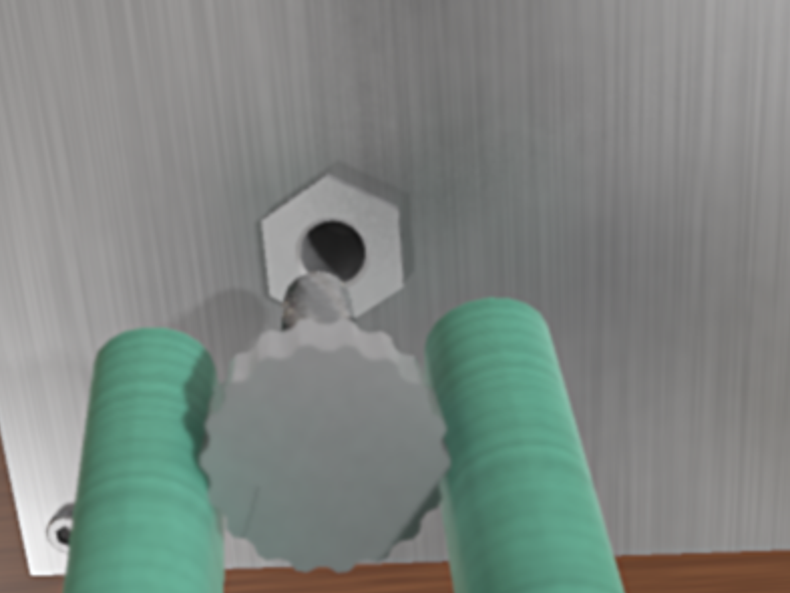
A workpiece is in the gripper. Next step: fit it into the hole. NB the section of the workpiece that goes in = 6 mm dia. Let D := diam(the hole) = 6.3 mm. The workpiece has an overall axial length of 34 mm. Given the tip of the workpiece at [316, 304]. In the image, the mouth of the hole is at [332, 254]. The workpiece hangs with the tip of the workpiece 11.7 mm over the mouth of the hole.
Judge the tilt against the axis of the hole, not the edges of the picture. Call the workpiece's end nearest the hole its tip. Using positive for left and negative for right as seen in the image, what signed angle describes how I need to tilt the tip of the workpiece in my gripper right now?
-5°
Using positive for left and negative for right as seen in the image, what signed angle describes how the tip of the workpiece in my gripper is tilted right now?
5°
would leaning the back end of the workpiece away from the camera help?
yes
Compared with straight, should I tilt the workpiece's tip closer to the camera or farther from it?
Closer to the camera.
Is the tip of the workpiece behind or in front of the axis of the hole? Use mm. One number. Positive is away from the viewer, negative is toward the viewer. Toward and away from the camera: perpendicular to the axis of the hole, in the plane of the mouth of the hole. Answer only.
+1.3
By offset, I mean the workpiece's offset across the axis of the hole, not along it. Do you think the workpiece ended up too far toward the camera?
No
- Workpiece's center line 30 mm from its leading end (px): [323, 437]
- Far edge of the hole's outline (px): [324, 284]
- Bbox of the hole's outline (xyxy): [299, 221, 365, 286]
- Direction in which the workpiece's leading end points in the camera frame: [0.01, -0.35, 0.94]
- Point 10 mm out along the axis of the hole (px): [324, 284]
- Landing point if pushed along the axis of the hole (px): [327, 266]
